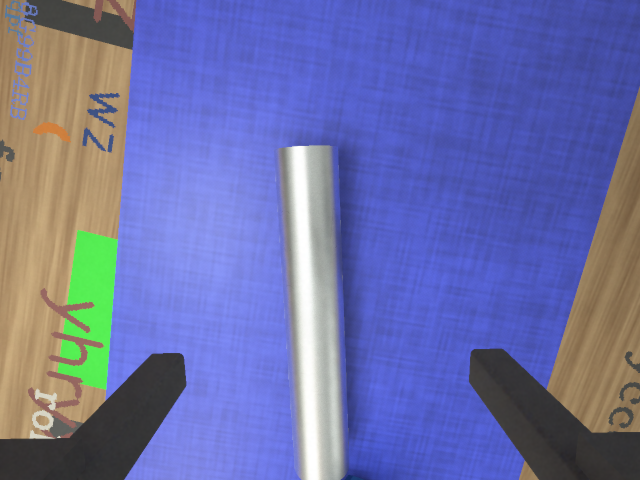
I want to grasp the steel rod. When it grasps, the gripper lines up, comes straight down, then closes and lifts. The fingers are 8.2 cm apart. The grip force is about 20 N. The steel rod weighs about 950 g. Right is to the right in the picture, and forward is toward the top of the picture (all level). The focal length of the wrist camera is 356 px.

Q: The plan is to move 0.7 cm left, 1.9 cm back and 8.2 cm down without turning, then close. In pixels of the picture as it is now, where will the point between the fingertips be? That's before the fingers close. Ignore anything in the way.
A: (311, 318)

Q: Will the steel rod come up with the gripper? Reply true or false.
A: true

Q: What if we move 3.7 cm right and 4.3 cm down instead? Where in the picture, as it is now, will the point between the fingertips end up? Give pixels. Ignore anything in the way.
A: (416, 312)

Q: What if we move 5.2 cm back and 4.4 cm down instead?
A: (325, 423)

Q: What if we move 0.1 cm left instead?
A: (322, 367)

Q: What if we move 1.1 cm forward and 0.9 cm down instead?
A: (326, 320)
